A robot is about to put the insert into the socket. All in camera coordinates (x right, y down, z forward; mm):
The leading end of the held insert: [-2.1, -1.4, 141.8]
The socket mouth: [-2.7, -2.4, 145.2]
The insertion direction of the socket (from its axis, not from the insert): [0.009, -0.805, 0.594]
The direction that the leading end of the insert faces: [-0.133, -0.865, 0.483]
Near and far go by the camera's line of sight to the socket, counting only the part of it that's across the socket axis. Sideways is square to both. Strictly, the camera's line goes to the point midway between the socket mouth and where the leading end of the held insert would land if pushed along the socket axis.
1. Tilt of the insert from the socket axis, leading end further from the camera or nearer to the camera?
nearer

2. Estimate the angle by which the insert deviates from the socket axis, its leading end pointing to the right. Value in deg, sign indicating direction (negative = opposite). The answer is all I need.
-8

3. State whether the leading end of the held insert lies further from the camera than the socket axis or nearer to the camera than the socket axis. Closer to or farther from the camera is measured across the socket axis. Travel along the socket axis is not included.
nearer

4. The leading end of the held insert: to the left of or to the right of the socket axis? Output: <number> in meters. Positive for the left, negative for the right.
-0.0006
